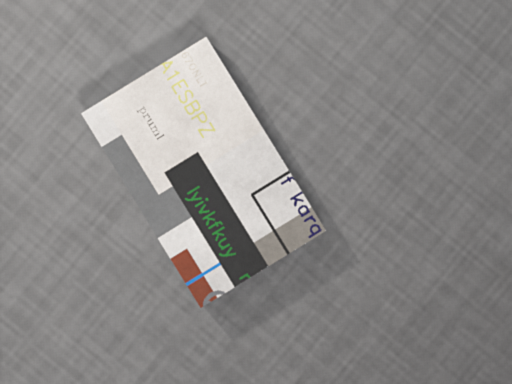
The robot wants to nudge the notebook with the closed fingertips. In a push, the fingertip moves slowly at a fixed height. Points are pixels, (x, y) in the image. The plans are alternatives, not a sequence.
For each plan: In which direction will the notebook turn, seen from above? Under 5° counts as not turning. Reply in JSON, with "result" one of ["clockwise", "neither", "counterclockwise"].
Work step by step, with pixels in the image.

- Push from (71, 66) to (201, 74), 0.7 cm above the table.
Center of mass: (204, 172)
Looking along the push, its line passes 5.9 cm left of the center of mass.
Pushing on the left turns it clockwise.
Answer: {"result": "clockwise"}

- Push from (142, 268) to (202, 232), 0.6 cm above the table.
Center of mass: (204, 172)
Looking along the push, its line passes 3.0 cm right of the center of mass.
Pushing on the right turns it counterclockwise.
Answer: {"result": "counterclockwise"}

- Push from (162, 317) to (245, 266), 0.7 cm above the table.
Center of mass: (204, 172)
Looking along the push, its line passes 6.1 cm right of the center of mass.
Pushing on the right turns it counterclockwise.
Answer: {"result": "counterclockwise"}

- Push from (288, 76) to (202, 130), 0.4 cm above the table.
Center of mass: (204, 172)
Looking along the push, its line passes 2.2 cm right of the center of mass.
Pushing on the right turns it counterclockwise.
Answer: {"result": "counterclockwise"}

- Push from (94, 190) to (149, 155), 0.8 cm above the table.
Center of mass: (204, 172)
Looking along the push, its line passes 2.6 cm left of the center of mass.
Pushing on the left turns it clockwise.
Answer: {"result": "clockwise"}
